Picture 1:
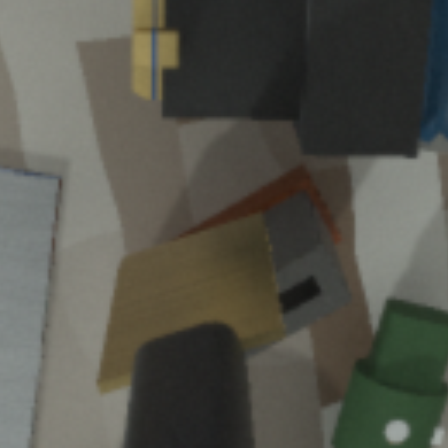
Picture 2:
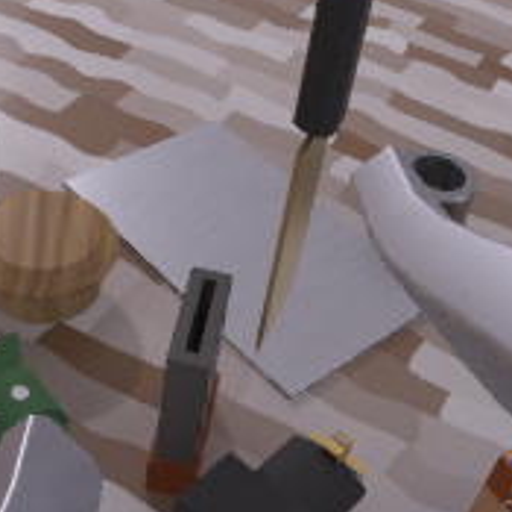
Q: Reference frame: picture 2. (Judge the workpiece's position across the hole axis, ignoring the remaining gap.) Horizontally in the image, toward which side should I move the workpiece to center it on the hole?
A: The left.
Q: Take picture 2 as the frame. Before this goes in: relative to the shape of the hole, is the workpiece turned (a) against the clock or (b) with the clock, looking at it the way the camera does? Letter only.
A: b
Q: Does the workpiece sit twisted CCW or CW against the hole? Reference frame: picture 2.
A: It sits twisted 12.5° CW.
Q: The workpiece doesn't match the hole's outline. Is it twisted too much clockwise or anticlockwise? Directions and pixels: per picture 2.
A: clockwise
